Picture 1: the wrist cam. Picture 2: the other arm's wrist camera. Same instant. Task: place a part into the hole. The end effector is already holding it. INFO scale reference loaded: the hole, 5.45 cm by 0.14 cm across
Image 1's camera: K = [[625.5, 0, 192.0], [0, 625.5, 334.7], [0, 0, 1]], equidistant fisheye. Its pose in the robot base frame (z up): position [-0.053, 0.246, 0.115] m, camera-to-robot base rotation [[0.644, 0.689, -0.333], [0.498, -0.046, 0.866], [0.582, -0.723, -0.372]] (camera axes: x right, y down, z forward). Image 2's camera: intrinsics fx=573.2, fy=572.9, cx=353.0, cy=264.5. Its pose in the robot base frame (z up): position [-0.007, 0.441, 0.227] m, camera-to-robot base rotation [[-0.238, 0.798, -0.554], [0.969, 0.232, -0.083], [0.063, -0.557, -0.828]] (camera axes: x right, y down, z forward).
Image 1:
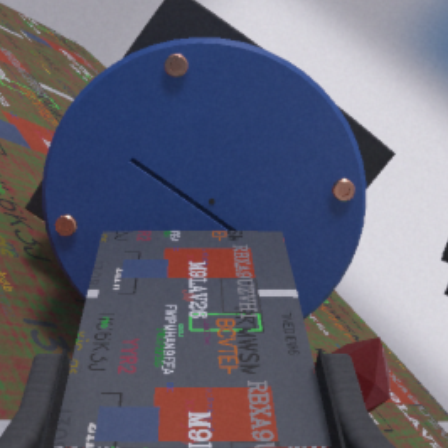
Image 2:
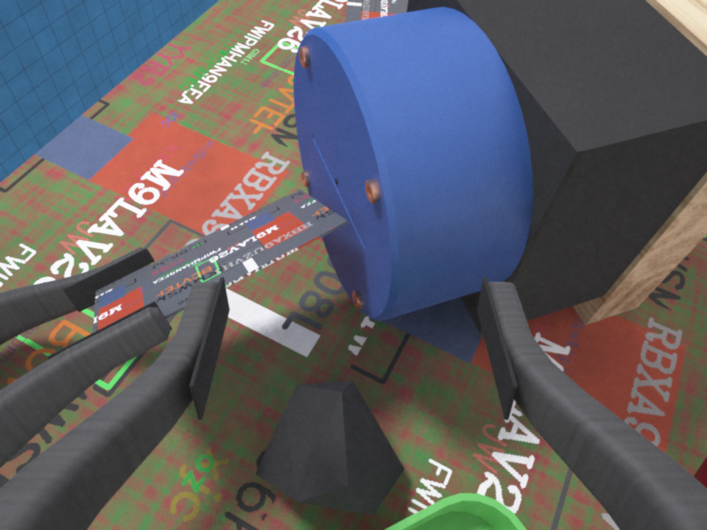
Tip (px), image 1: (192, 231)
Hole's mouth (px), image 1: (204, 210)
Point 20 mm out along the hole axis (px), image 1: (202, 228)
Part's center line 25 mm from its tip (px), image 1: (192, 276)
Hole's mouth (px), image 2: (336, 188)
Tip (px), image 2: (321, 203)
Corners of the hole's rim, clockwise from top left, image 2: (312, 136), (363, 245), (363, 247), (312, 139)
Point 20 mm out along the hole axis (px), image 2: (281, 201)
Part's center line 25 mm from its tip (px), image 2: (259, 235)
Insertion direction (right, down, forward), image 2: [0.93, -0.26, 0.24]
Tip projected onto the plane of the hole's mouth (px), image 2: (336, 200)
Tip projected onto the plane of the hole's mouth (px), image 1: (193, 226)

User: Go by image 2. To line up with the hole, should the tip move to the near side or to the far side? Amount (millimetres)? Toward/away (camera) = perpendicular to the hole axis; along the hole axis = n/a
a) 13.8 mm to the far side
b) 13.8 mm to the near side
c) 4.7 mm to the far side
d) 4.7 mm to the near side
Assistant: d

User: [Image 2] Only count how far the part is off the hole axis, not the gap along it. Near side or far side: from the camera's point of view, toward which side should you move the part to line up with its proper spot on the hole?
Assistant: Near side

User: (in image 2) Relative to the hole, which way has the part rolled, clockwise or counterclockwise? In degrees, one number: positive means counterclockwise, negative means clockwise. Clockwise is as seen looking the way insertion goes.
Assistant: +35

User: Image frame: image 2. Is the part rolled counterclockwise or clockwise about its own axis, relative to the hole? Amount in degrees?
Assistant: 35° counterclockwise

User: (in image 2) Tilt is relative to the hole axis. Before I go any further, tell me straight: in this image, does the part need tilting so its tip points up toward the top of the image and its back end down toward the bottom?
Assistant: No

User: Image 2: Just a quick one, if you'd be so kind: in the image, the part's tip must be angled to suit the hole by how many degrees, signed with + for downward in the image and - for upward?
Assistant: +13°

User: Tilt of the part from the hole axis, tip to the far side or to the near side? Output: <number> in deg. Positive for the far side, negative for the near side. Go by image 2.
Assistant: -1
